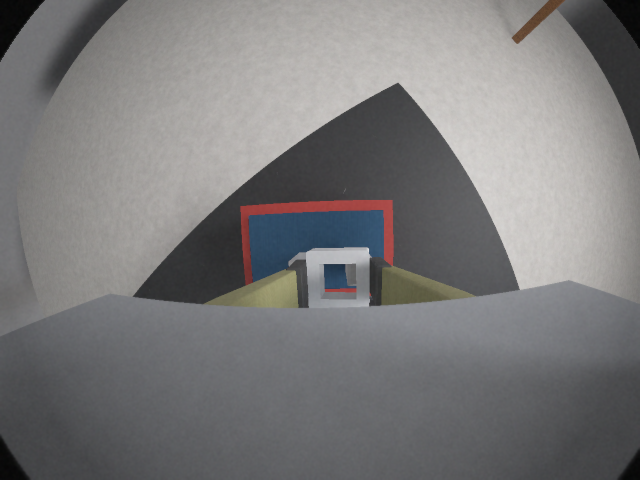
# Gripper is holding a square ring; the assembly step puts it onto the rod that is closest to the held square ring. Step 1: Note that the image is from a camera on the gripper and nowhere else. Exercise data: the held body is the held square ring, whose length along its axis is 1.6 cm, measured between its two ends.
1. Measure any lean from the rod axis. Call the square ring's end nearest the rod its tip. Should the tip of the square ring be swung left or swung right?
It should be swung left.

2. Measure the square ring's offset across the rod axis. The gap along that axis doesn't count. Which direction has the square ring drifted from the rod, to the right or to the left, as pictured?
It has drifted to the left.

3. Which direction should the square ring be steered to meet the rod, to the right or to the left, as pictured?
It should be steered to the right.
